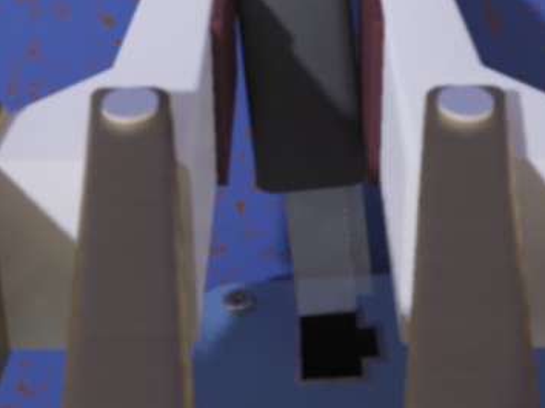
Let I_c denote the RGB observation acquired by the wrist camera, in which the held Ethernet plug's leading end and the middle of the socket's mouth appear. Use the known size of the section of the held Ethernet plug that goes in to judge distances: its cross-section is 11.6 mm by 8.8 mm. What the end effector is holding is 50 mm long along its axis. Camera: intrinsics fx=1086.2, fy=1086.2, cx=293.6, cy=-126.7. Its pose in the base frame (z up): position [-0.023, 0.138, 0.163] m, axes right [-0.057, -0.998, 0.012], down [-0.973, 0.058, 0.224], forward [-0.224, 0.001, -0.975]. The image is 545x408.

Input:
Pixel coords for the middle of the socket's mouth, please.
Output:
[329, 344]
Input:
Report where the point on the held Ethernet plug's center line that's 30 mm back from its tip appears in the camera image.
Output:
[299, 45]
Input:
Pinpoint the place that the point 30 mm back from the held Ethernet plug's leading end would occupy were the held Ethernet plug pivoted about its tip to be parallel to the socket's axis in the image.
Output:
[313, 56]
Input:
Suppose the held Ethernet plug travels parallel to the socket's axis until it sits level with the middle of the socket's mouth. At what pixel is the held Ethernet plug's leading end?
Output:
[329, 345]
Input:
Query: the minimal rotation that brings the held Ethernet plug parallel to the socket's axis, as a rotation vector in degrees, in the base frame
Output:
[0, -9, -3]
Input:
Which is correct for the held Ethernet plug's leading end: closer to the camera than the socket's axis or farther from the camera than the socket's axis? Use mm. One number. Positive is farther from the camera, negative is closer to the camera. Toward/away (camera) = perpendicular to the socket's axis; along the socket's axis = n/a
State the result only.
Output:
0
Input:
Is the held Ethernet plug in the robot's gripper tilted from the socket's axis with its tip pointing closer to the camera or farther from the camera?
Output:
closer
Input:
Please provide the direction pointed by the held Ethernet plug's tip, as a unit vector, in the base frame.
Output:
[-0.99, -0.05, 0.16]
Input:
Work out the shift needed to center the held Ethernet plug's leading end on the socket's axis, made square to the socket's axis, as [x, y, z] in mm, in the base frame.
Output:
[0.0, 0.0, -0.1]
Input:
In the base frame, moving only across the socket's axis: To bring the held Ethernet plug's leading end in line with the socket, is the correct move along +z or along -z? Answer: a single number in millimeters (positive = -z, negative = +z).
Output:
0
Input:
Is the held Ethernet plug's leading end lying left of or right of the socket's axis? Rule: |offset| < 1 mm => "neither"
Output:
neither
